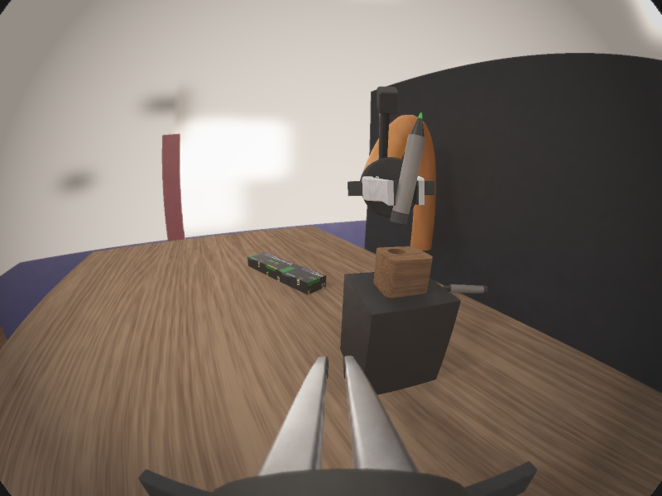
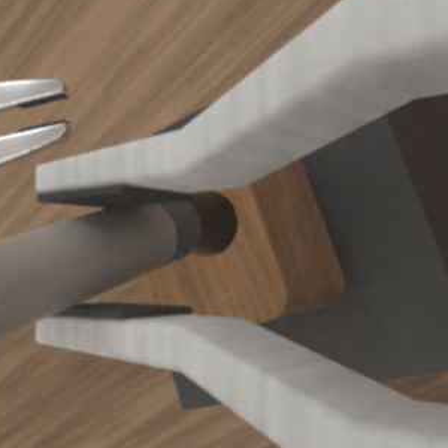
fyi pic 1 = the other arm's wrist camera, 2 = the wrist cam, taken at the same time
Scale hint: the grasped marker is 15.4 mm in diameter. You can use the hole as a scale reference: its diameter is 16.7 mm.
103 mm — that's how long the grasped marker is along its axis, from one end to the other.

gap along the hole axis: 25 mm
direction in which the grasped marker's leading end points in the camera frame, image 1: [-0.19, 0.94, 0.29]
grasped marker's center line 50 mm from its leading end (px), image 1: (410, 168)
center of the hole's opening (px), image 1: (396, 251)
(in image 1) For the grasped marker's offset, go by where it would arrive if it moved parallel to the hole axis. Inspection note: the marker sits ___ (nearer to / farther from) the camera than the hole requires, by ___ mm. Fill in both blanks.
Farther from, 6 mm
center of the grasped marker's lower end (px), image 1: (398, 223)
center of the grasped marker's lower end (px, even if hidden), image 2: (170, 225)
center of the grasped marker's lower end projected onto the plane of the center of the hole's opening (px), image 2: (227, 221)
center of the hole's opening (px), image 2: (205, 223)
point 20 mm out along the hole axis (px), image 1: (398, 229)
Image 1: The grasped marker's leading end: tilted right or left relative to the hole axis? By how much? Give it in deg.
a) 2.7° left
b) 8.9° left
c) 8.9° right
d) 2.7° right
b
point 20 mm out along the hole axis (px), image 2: (159, 226)
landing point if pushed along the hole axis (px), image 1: (395, 249)
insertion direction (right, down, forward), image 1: [-0.03, 0.96, 0.29]
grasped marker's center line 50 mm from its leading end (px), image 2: (14, 282)
